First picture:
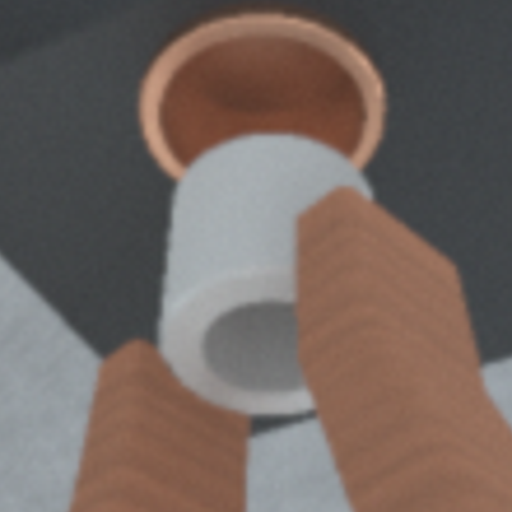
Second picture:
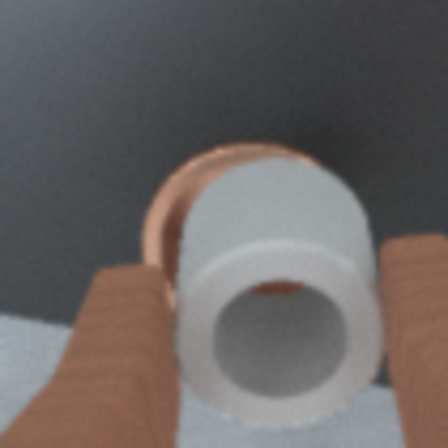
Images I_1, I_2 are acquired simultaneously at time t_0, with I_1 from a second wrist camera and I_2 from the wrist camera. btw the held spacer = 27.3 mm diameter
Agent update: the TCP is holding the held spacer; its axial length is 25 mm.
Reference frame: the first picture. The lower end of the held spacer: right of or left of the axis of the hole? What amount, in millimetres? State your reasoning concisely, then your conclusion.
Leading end at (273, 213), hole at (263, 120)
Gap along the axis ≈ 11.4 mm
Pushed straight in, it lands at (272, 158)
Its miss has a component of 9.6 px right
Scale that way ≈ 7.08 px/mm
Offset = 9.6 / 7.08 = 1.4 mm
Answer: 1.4 mm right
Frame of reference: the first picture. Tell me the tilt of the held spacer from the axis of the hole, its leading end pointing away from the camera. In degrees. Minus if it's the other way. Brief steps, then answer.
If it were straight, the held spacer would be seen about 44° from end-on
It's seen about 42° from end-on
Its rear end leans 44 - 42 = 2° toward the camera, so its leading end points away from the camera
Answer: +2
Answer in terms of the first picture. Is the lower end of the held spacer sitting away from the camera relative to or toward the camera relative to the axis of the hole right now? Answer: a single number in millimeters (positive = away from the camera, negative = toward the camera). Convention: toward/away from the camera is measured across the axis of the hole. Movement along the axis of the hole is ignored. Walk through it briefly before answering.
The first picture: leading end at (273, 213), hole at (263, 120)
The second picture: leading end at (275, 244), hole at (251, 247)
Let g be the gap along the axis, d the offset away from the first picture's camera, and s the offset to the right in the first picture
s ≈ 1.4 mm
In the first picture it looks 12.6 mm out along the axis: 0.64 g + 0.77 d = 12.6
In the second picture it looks -0.4 mm out along the axis: 0.44 g - 0.67 d - 0.59 s = -0.4
Solving: g = 11.4 mm, d = 6.9 mm
Answer: +6.9
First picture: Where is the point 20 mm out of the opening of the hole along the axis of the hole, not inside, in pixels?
(263, 221)
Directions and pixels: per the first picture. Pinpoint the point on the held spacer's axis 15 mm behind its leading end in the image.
(272, 291)
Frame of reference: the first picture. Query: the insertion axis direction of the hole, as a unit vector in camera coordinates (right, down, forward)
[-0.04, -0.73, 0.68]
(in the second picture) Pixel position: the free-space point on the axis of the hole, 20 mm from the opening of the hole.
(253, 311)
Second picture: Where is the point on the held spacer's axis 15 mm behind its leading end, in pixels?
(278, 298)
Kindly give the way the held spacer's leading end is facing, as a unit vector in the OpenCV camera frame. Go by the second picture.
[-0.06, -0.31, 0.95]
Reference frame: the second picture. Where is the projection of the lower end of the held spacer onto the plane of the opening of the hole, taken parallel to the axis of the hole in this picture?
(273, 211)
